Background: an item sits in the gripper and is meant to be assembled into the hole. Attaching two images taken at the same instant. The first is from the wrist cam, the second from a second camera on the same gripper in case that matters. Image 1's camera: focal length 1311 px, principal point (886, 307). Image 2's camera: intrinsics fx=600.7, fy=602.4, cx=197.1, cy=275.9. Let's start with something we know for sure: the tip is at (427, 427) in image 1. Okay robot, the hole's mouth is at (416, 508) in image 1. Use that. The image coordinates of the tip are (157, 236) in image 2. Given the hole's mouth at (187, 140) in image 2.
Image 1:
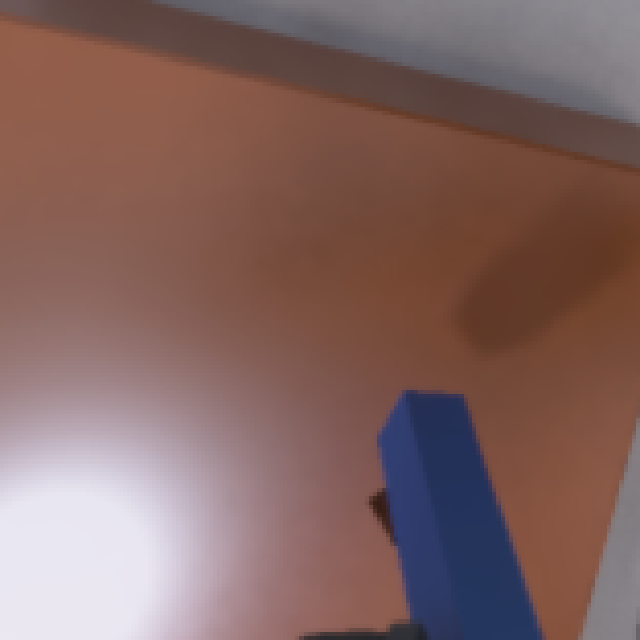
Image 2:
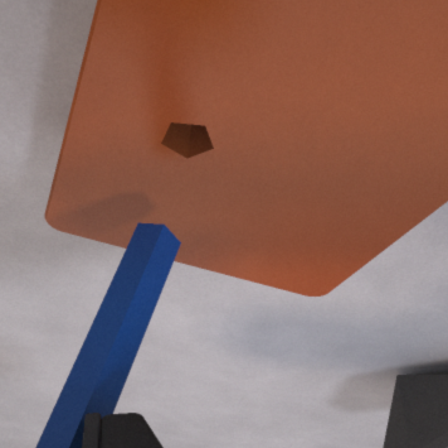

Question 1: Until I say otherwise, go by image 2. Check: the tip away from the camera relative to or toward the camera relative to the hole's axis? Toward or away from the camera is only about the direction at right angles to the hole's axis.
Away
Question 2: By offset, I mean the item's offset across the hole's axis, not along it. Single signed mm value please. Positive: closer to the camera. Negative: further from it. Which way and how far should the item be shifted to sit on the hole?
13
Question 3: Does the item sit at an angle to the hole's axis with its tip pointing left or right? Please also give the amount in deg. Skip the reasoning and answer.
Right, 12°
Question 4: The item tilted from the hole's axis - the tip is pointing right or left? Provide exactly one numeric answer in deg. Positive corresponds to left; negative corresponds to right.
-12
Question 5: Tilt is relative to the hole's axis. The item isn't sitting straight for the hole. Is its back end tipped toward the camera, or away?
Toward
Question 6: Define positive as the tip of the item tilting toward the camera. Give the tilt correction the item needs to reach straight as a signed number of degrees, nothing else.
2
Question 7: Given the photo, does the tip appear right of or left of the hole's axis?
Left
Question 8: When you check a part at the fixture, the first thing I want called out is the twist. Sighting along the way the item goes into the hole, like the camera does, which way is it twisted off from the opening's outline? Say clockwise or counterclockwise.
counterclockwise
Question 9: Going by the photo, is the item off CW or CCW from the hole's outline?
It's off 20° CCW.
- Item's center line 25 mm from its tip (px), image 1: (468, 585)
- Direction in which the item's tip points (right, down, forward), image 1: [-0.41, -0.36, 0.84]
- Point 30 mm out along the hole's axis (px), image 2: (164, 316)
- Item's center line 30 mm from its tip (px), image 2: (86, 403)
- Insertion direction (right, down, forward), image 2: [0.09, -0.87, 0.48]
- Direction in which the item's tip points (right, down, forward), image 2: [0.30, -0.80, 0.51]
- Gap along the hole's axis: 10 mm
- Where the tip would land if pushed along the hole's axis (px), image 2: (165, 187)
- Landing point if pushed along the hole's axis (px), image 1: (439, 381)
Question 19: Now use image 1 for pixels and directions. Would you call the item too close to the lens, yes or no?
Yes
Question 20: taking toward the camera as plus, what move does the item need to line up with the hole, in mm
-13 mm
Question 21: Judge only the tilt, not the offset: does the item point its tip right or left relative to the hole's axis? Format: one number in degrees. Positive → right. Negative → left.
-12
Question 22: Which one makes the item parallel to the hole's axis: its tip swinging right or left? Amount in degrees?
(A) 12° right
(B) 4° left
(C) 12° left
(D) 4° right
A
